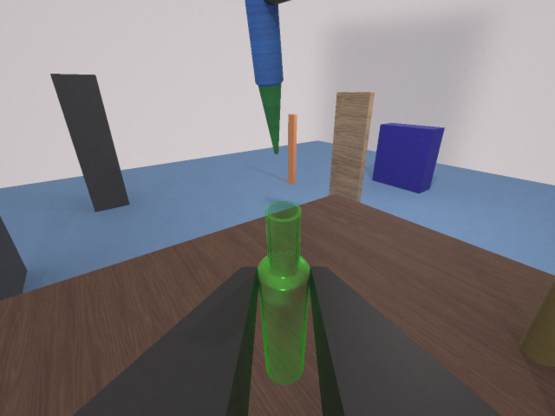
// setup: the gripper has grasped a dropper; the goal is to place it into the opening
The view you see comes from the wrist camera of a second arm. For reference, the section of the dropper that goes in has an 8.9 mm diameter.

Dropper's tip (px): (276, 153)
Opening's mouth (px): (283, 210)
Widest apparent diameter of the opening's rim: 30 px
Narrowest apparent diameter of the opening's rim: 17 px
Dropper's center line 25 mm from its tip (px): (270, 92)
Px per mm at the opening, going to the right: 2.6
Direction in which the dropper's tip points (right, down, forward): [0.09, 0.82, 0.57]
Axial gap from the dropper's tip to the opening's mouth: 12.0 mm
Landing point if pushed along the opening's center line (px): (277, 177)
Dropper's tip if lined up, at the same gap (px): (282, 182)
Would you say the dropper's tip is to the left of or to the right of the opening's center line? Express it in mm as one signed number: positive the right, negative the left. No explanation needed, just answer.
-2.3
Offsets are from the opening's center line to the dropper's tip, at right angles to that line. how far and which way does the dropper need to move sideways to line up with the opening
2.3 mm right
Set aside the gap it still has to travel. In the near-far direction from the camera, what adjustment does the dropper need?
Move it nearer the camera.
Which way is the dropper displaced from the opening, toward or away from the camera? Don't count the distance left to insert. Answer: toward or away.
away
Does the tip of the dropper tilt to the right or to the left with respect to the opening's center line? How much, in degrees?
4.0° right
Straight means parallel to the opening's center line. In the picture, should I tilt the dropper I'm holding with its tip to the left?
Yes
